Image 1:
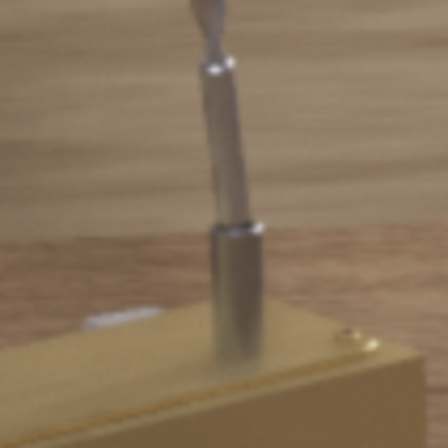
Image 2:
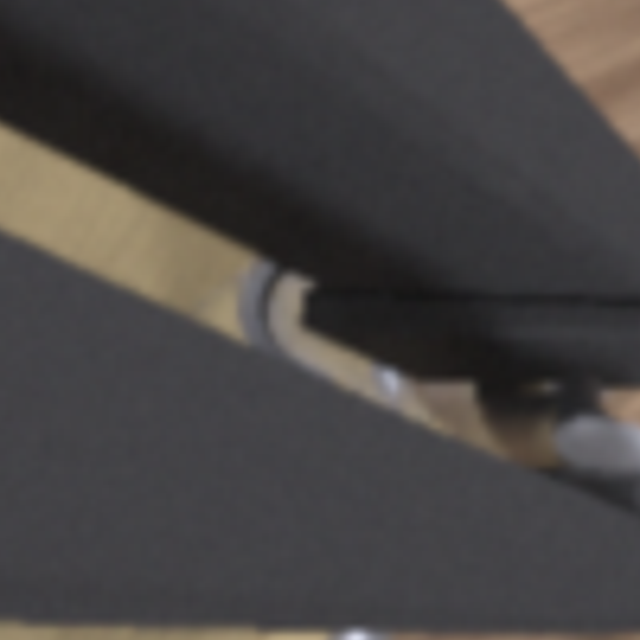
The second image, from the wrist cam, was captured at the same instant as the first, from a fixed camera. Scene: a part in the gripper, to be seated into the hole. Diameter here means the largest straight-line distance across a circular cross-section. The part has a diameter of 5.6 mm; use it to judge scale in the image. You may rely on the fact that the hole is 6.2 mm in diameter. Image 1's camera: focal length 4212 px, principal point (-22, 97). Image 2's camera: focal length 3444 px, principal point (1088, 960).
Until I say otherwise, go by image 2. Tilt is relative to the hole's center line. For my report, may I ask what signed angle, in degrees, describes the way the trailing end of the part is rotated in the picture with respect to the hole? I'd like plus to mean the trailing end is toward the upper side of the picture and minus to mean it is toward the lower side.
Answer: -13°
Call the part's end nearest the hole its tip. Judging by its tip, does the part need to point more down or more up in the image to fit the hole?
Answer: down
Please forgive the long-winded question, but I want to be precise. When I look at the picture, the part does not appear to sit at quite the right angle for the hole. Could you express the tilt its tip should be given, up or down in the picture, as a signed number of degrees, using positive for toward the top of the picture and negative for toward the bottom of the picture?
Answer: -13°
